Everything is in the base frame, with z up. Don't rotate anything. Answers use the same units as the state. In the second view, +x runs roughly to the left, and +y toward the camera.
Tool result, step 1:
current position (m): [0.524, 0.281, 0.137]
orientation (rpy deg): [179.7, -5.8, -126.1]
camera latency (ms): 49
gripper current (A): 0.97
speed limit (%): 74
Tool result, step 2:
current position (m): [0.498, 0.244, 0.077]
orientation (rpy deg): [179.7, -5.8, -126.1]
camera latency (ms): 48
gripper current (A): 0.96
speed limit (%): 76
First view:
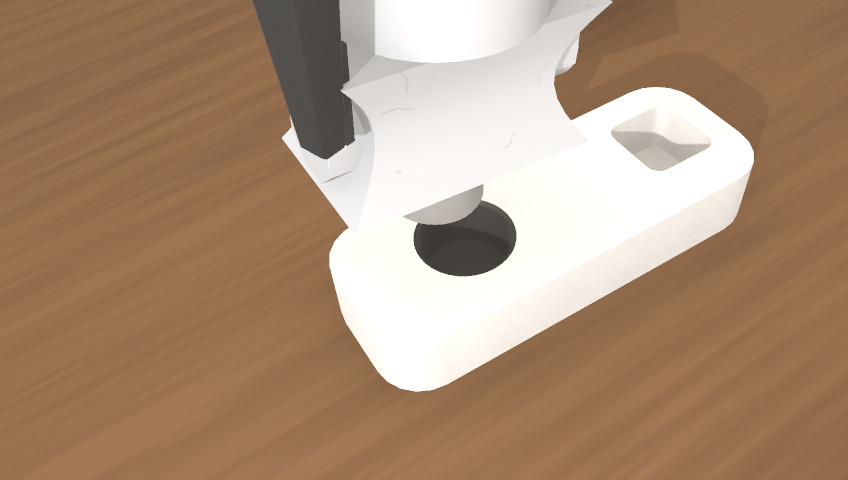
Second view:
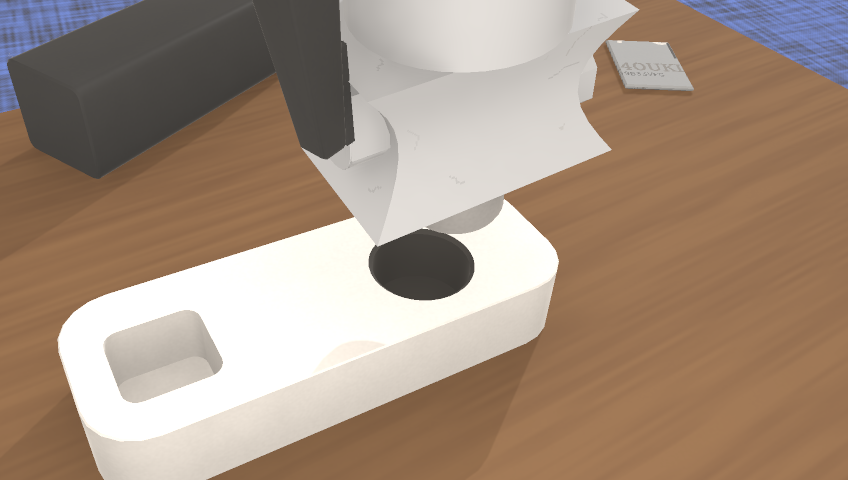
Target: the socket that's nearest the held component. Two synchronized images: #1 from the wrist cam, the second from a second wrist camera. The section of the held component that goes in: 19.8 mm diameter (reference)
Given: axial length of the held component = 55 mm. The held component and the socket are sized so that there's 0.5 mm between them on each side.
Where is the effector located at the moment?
[0.498, 0.244, 0.077]
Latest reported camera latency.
48 ms
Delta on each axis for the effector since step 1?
[-0.026, -0.037, -0.060]
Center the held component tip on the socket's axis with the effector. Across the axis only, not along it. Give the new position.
[0.504, 0.246, 0.077]
